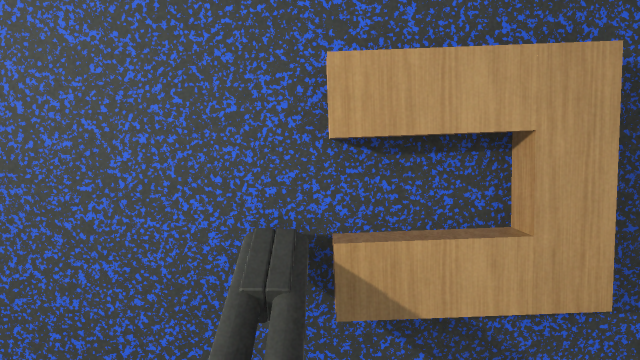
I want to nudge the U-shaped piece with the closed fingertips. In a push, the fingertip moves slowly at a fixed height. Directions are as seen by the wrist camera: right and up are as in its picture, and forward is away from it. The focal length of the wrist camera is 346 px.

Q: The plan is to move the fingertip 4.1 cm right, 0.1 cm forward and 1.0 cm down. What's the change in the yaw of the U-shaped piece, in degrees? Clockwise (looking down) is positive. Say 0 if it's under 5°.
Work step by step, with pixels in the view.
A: The push goes from [276, 244] to [381, 269].
In the view, it goes mostly right.
The center of mass is at [480, 183].
The push's line passes below the center of mass.
Pushing right, below the center of mass, turns it counterclockwise.
Answer: -16
